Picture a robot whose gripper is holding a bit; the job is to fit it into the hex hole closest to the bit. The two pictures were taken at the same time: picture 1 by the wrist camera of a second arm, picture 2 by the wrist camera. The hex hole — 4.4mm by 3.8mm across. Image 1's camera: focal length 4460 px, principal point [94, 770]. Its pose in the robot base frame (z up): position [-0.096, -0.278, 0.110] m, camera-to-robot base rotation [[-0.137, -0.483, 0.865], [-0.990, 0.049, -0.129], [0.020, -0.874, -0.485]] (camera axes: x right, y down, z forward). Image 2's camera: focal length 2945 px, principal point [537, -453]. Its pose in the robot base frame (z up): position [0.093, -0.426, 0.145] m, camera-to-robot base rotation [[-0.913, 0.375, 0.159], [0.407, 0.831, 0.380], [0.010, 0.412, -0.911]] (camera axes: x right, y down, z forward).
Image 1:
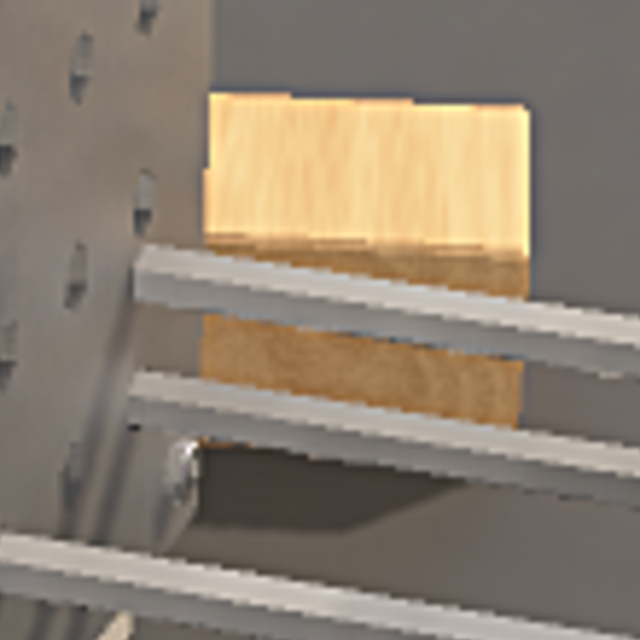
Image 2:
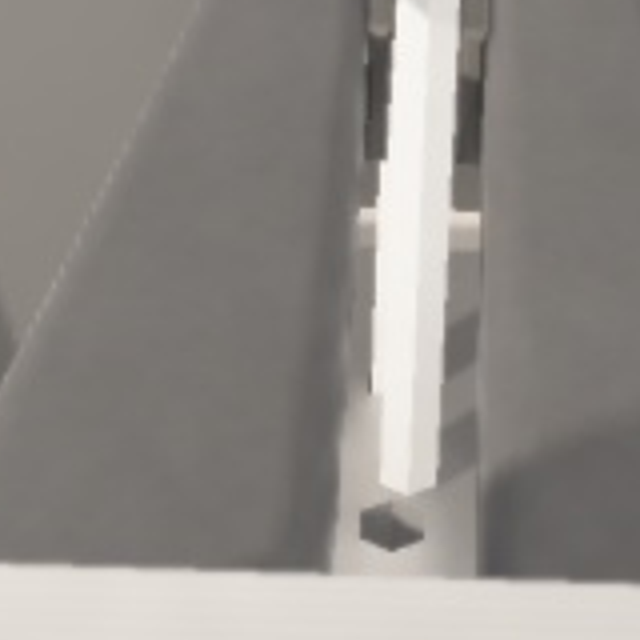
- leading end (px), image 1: [139, 273]
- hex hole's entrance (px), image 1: [143, 205]
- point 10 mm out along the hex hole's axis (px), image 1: [304, 228]
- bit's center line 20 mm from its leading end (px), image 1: [463, 322]
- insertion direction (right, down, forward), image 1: [-0.94, -0.18, 0.28]
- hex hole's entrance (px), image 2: [392, 525]
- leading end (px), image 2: [408, 476]
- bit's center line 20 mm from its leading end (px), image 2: [420, 203]
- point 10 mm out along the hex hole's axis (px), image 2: [397, 390]
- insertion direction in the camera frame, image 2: [-0.05, 0.91, 0.41]
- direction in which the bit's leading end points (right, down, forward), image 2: [-0.05, 0.91, 0.41]
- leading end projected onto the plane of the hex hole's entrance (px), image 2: [408, 478]
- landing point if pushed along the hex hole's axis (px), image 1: [137, 272]

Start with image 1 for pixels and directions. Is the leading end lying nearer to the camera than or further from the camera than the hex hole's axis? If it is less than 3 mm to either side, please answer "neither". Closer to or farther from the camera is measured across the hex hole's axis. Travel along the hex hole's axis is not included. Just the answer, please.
neither
